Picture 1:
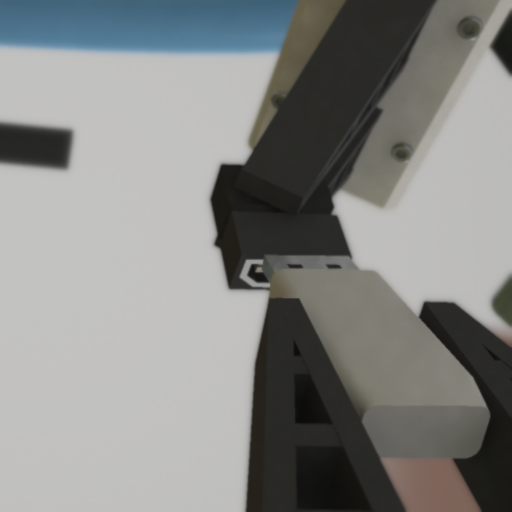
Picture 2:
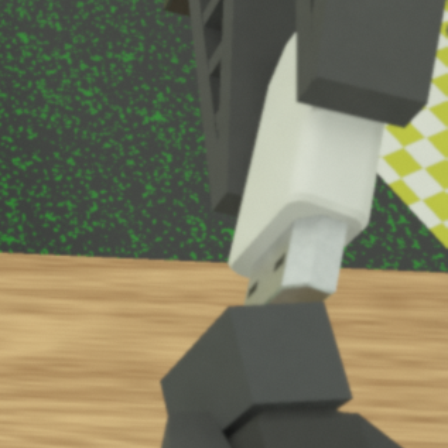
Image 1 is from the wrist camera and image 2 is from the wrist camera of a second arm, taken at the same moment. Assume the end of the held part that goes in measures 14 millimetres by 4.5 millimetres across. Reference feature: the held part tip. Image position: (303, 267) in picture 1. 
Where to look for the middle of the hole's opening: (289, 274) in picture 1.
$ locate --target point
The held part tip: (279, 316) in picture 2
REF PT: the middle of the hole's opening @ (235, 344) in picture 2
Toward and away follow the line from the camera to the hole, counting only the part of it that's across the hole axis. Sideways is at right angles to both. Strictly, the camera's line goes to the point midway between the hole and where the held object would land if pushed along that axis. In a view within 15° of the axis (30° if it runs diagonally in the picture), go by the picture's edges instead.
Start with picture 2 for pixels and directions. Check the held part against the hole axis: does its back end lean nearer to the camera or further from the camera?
Further
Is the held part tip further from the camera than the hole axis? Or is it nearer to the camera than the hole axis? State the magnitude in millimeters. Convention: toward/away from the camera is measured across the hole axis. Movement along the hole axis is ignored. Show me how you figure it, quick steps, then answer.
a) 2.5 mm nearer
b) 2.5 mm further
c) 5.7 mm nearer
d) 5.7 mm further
Picture 2: tip at (279, 316), hole at (235, 344)
Picture 1: tip at (303, 267), hole at (289, 274)
Let g be the gap along the axis, d the offset away from picture 2's camera, and s the offset to the right in picture 2
s ≈ 4.8 mm
In picture 2 it looks 1.8 mm out along the axis: 0.94 g - 0.35 d + 0.01 s = 1.8
In picture 1 it looks 2.5 mm across the axis (right is positive): -0.58 d + 0.82 s = 2.5
Solving: g = 2.8 mm, d = 2.5 mm
Final answer: b
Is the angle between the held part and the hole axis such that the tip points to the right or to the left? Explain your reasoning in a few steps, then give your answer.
Tip at (279, 316)
20 mm back along its center line: (308, 170)
If it were straight, that would be at (235, 157)
The difference has a component of 69.2 px to the right
At about 9.72 px/mm, that's 69.2 / 9.72 = 7.1 mm
Its back end leans asin(7.1 / 20) = 21° that way, so its tip points to the left
Final answer: Left
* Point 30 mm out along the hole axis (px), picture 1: (333, 432)
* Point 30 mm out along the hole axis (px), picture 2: (174, 107)
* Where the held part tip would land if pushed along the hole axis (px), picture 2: (286, 340)
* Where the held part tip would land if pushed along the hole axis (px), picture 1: (300, 254)
